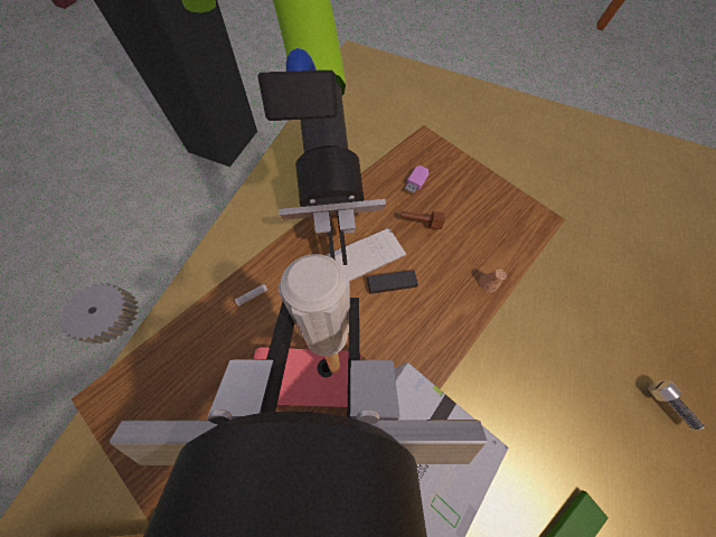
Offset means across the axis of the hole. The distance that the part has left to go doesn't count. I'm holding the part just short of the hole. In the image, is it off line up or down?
down
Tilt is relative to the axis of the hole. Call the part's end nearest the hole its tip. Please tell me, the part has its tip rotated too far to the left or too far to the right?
Too far to the right.
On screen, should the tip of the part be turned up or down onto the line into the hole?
up
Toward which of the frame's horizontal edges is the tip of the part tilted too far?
Toward the bottom edge
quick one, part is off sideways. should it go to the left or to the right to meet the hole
to the left
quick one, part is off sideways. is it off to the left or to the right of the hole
to the right
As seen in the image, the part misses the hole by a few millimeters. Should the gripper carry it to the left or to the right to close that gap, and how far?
To the left, 7.6 mm
